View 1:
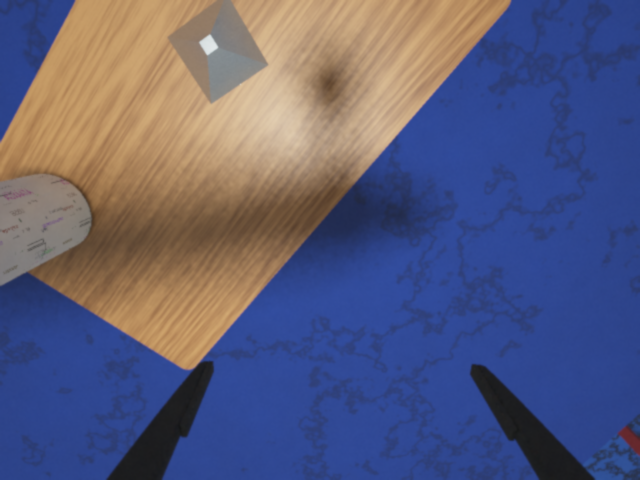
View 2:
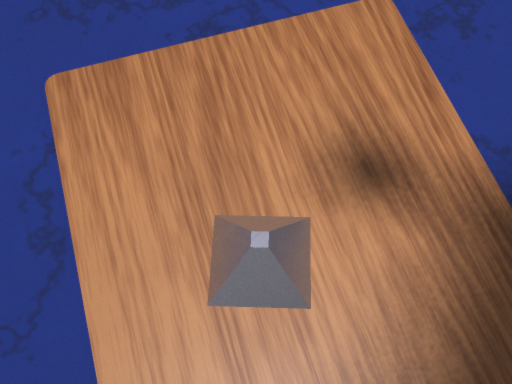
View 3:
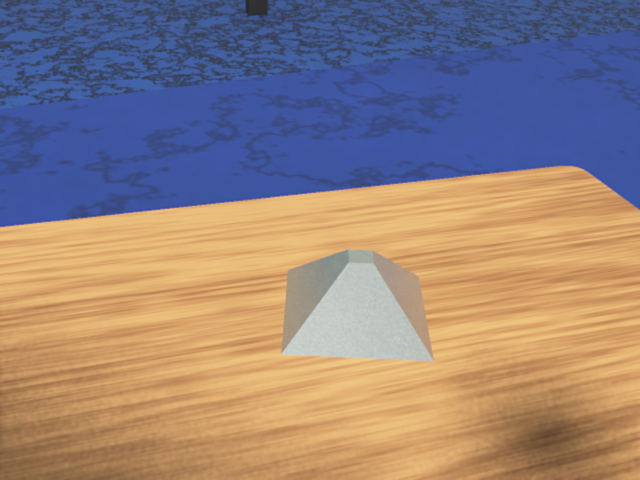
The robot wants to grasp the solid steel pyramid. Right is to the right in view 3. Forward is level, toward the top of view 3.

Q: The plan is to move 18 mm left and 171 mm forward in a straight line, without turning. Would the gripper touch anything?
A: No
